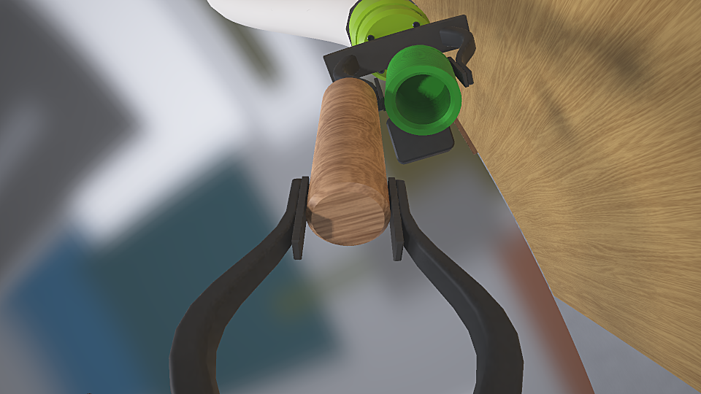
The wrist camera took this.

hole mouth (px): (423, 101)
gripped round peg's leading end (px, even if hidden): (349, 101)
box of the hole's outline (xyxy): [395, 76, 451, 126]
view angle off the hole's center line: 25°
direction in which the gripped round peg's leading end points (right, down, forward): [0.00, -0.63, 0.78]
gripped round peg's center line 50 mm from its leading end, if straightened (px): (335, 155)
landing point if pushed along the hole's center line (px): (350, 97)

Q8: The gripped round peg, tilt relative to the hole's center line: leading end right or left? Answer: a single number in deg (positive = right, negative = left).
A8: -6

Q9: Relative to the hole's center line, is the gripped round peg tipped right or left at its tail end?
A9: right

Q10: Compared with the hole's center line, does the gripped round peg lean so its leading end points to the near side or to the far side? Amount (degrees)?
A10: 0°
